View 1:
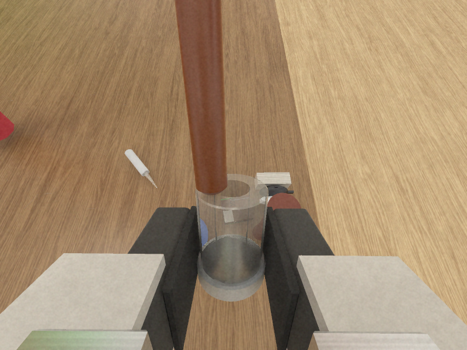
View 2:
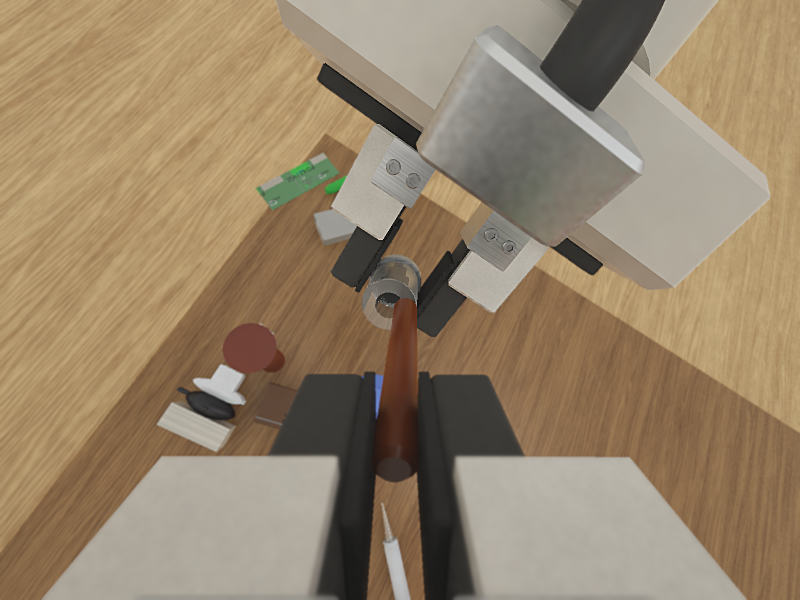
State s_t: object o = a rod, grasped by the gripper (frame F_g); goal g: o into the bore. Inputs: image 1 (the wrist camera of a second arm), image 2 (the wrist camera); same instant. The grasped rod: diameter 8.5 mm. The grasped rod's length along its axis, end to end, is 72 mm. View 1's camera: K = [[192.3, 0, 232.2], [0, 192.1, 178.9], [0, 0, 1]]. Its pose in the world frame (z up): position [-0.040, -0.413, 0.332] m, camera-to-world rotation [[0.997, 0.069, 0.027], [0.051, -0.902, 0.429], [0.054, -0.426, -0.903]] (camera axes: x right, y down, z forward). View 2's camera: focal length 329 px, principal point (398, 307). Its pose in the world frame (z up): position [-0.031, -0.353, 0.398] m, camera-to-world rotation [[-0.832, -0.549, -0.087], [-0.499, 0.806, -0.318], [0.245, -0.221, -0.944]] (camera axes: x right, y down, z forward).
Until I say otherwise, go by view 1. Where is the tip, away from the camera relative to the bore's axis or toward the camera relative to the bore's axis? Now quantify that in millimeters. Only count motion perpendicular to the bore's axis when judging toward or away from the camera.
3.0 mm toward
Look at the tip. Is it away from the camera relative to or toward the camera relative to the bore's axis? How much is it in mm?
3.0 mm toward
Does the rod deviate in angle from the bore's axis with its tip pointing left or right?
right
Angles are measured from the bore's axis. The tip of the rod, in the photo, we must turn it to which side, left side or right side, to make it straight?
left
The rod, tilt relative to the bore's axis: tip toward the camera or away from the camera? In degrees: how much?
0°
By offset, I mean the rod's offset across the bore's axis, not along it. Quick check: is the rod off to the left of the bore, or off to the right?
It's off to the left.
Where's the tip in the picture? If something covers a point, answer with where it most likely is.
(212, 189)
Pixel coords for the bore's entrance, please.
(232, 187)
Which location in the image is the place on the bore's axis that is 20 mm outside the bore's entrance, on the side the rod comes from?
(232, 116)
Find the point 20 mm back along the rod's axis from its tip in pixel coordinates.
(206, 112)
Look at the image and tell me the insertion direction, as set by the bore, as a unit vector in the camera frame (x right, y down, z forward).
[-0.01, 0.90, 0.43]
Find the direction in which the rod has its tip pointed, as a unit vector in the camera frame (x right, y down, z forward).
[0.02, 0.90, 0.43]
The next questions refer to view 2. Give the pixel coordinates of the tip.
(405, 307)
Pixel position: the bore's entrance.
(388, 305)
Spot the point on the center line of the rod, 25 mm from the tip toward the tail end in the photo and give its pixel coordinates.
(403, 339)
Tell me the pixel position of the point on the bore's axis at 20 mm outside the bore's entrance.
(382, 328)
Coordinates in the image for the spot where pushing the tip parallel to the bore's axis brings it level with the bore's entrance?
(405, 306)
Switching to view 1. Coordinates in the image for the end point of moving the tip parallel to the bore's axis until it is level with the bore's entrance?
(212, 193)
